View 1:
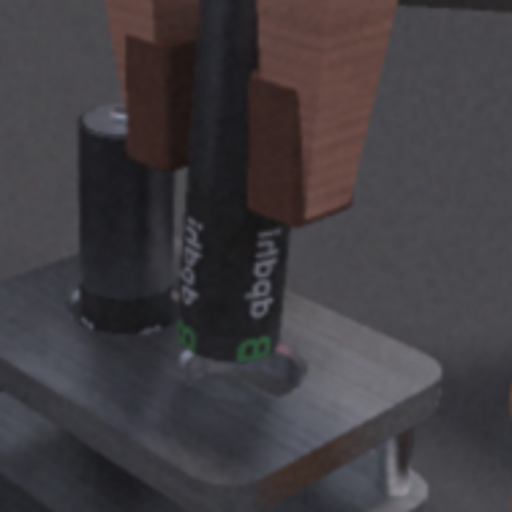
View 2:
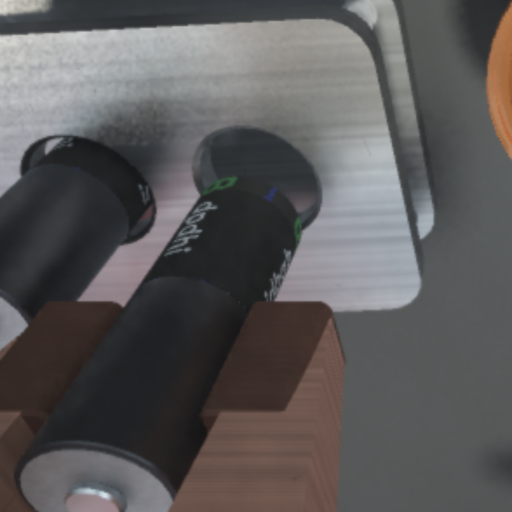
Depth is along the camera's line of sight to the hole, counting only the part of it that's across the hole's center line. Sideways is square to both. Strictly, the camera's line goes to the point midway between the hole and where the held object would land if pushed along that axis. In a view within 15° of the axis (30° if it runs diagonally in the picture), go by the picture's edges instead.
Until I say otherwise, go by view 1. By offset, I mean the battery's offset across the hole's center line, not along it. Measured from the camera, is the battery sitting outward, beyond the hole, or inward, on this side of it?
Inward

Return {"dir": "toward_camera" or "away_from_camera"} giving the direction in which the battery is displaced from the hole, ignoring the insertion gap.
{"dir": "toward_camera"}

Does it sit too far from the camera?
No.

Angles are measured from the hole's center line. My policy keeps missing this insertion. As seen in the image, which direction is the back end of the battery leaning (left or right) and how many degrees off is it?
Right, 2 degrees

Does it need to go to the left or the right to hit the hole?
right
